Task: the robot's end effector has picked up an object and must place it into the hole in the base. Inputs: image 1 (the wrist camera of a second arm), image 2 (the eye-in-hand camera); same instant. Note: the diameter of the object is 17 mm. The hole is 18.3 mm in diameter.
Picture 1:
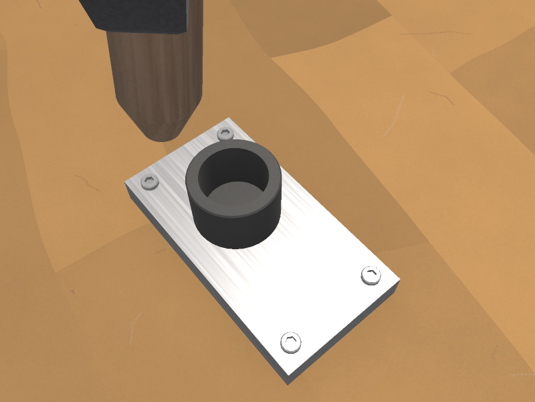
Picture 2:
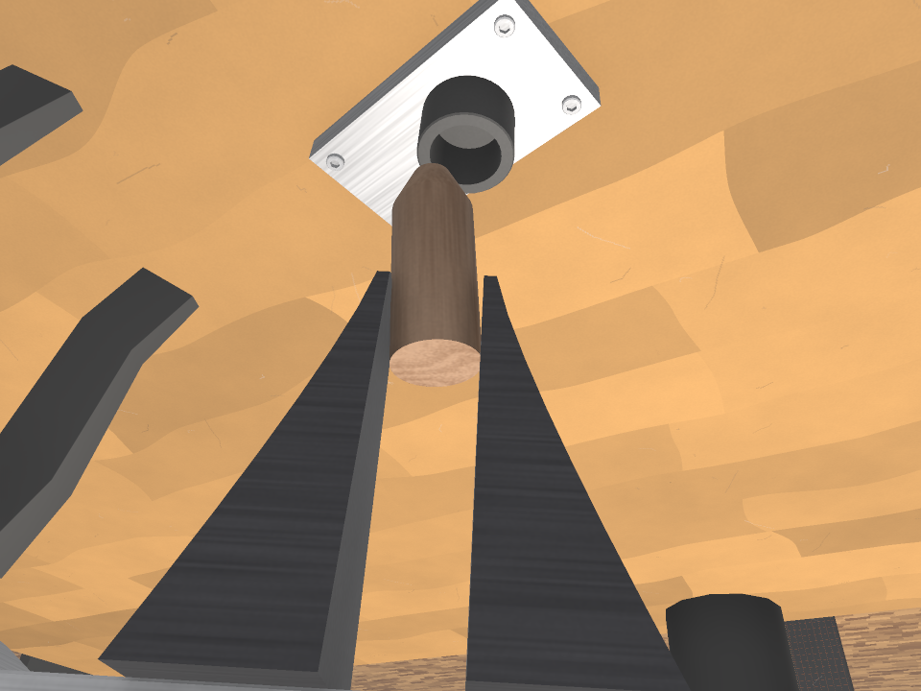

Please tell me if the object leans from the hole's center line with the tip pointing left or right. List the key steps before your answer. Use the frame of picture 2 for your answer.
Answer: Tip at (431, 177)
30 mm back along its center line: (434, 287)
If it were straight, that would be at (419, 277)
The difference has a component of 15.3 px right
At about 5.18 px/mm, that's 15.3 / 5.18 = 3.0 mm
Its rear end leans asin(3.0 / 30) = 6° that way, so its tip points left
So: Left
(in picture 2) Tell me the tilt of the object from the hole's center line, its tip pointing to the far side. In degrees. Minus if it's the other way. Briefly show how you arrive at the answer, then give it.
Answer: Tip at (431, 177)
30 mm back along its center line: (434, 287)
If it were straight, that would be at (419, 277)
The difference has a component of 10.3 px to the far side
At about 3.53 px/mm, that's 10.3 / 3.53 = 2.9 mm
Its rear end leans asin(2.9 / 30) = 6° that way, so its tip points to the near side
So: -6
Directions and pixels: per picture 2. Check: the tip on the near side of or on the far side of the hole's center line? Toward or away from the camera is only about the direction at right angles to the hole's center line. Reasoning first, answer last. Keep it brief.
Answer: Picture 2: tip at (431, 177), hole at (465, 156)
Picture 1: tip at (161, 128), hole at (233, 175)
Let g be the gap along the axis, d the offset away from picture 2's camera, and s the offset to the right in picture 2
s ≈ -7.4 mm
In picture 2 it looks 5.0 mm out along the axis: 0.6 g + 0.8 d + 0.03 s = 5.0
In picture 1 it looks -14.2 mm across the axis (right is positive): 0.97 d + 0.23 s = -14.2
Solving: g = 25.9 mm, d = -12.9 mm
So: Near side
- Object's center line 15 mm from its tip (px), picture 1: (158, 71)
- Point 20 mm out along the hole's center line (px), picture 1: (228, 124)
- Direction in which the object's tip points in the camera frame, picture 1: [-0.10, 0.61, 0.78]
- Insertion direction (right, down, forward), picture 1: [0.01, 0.55, 0.84]
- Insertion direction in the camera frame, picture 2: [0.05, -0.78, 0.62]
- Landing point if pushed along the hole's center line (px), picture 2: (440, 109)
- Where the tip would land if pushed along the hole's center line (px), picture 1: (178, 194)
